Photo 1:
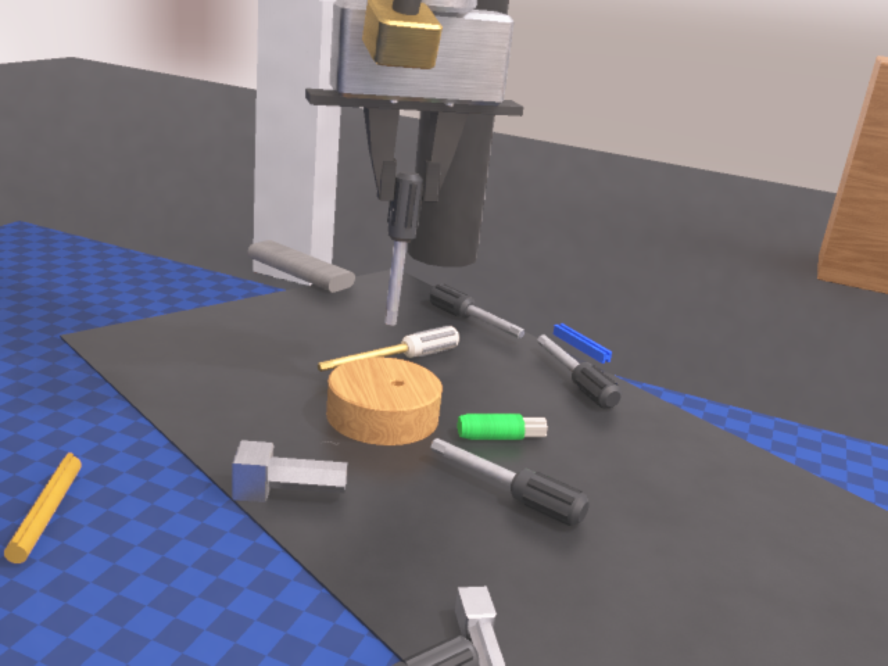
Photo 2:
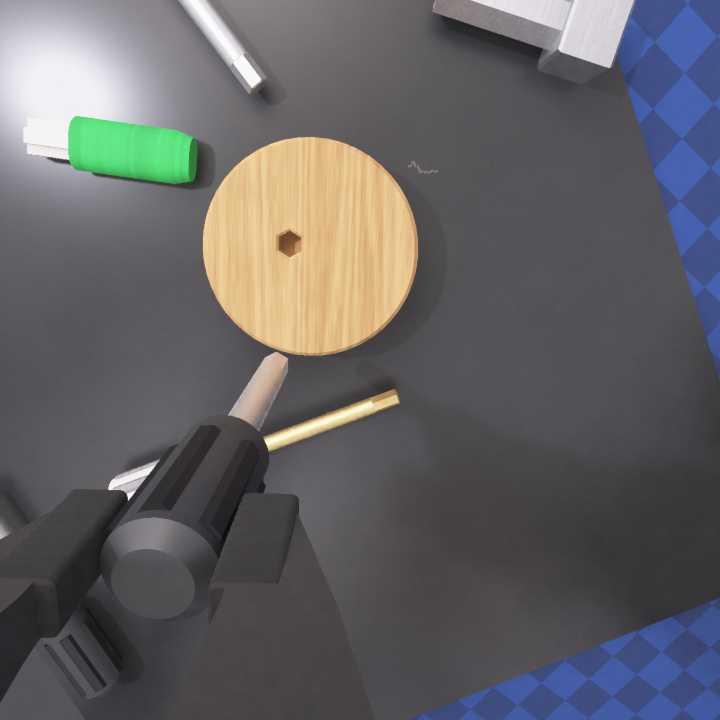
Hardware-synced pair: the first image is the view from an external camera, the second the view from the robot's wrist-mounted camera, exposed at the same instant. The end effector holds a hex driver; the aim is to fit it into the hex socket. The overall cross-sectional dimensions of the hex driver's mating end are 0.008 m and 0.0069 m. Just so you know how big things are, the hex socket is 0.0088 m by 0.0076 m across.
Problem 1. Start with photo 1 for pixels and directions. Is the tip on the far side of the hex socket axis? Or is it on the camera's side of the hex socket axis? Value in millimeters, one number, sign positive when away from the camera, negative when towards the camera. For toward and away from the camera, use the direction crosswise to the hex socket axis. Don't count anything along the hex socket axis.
33.5
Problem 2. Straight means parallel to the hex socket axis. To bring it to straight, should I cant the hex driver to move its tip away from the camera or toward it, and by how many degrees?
Tip away from the camera, 5°
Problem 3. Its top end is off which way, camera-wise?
Away from the camera.
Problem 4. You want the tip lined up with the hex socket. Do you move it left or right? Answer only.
Right
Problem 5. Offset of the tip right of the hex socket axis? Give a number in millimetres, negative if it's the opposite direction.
-7.8
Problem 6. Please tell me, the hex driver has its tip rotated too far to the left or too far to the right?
Too far to the left.
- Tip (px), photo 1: (390, 323)
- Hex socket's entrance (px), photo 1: (397, 382)
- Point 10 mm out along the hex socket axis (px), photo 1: (398, 368)
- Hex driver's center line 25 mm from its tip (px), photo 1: (394, 287)
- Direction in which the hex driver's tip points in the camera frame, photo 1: [-0.13, 0.94, 0.32]
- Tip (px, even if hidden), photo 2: (276, 363)
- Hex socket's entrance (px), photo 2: (289, 244)
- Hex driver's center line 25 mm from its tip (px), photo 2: (259, 394)
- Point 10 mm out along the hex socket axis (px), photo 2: (286, 245)
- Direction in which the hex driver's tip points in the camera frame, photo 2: [0.04, -0.31, 0.95]
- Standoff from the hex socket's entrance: 25.1 mm
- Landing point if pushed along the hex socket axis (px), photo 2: (285, 346)
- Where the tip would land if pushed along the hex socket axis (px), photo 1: (387, 358)
